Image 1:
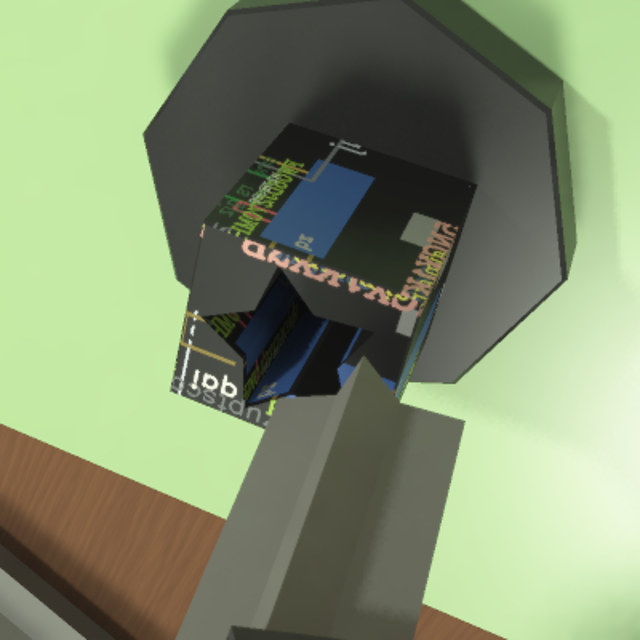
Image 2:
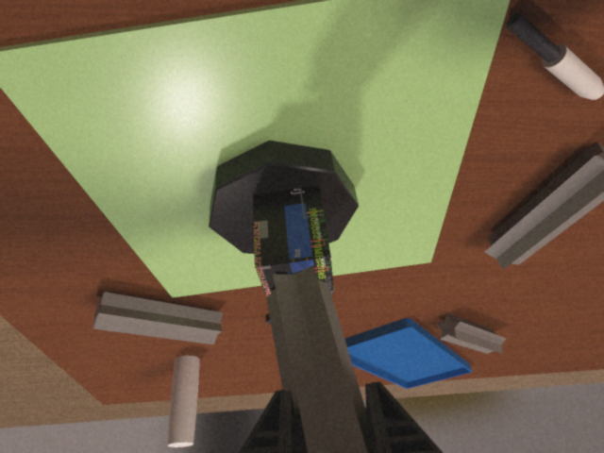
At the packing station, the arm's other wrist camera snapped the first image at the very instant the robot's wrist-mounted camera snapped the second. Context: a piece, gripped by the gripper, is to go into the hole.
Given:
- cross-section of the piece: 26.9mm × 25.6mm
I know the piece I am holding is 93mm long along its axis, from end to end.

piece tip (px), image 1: (372, 429)
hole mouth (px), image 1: (287, 350)
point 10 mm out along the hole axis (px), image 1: (266, 384)
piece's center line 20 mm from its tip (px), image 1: (338, 532)
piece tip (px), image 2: (295, 283)
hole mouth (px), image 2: (297, 281)
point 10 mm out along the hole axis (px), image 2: (299, 300)
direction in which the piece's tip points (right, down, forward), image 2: [-0.21, -0.73, 0.65]
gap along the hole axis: 10.2 mm
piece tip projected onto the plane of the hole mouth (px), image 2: (293, 263)
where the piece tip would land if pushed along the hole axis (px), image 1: (389, 390)
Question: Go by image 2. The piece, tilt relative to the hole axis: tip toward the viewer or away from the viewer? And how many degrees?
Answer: away, 4°
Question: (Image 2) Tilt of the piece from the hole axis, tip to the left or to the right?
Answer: left
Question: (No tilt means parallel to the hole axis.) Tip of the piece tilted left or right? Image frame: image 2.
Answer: Left
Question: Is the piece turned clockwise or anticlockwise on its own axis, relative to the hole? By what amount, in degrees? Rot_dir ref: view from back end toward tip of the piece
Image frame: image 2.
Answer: clockwise, 1°
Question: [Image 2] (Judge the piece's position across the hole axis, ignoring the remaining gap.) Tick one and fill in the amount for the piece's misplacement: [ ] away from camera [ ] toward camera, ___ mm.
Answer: Toward camera, 16.5 mm
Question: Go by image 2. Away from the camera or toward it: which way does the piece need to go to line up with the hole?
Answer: away
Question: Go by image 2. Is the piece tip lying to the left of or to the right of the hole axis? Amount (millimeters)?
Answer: left, 0.8 mm
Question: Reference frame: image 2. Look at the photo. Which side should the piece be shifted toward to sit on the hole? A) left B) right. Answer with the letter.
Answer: B
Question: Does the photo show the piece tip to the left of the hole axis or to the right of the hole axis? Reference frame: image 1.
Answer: right
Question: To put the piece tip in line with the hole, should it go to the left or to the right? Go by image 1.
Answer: left
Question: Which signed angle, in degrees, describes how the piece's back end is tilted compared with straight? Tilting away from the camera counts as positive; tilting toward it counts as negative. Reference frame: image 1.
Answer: +6°
